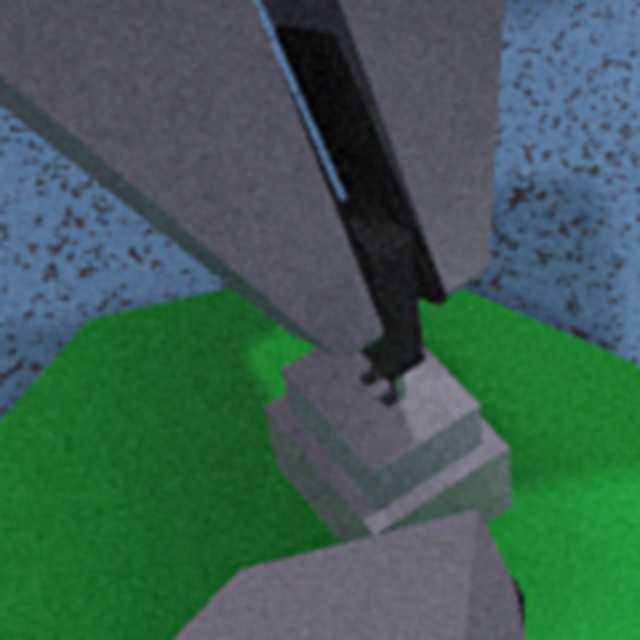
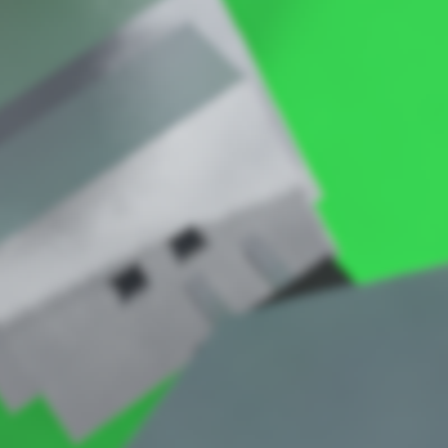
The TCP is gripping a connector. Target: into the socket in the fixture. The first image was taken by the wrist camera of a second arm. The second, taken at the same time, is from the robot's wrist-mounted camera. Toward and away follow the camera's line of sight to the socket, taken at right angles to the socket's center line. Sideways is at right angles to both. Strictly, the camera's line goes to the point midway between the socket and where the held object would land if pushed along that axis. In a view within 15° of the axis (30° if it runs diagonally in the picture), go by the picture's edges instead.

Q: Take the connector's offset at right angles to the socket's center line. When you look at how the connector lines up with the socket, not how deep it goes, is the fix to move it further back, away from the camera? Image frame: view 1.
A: Yes
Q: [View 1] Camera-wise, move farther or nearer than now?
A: Farther
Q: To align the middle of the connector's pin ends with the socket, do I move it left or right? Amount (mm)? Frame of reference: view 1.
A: 1.1 mm left
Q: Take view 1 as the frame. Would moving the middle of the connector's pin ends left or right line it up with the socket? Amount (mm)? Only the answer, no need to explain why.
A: 1.1 mm left
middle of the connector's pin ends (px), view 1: [389, 386]
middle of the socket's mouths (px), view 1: [379, 387]
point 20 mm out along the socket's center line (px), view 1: [361, 265]
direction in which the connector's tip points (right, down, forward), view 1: [0.04, 0.63, 0.78]
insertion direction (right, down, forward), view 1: [0.04, 0.63, 0.78]
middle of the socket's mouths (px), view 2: [160, 263]
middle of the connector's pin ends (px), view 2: [222, 263]
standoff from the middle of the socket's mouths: 2.7 mm
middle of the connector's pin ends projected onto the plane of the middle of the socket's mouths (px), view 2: [200, 237]
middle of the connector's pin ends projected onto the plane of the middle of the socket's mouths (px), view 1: [392, 401]
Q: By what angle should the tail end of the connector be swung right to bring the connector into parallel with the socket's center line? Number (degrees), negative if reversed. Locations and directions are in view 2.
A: 0.0
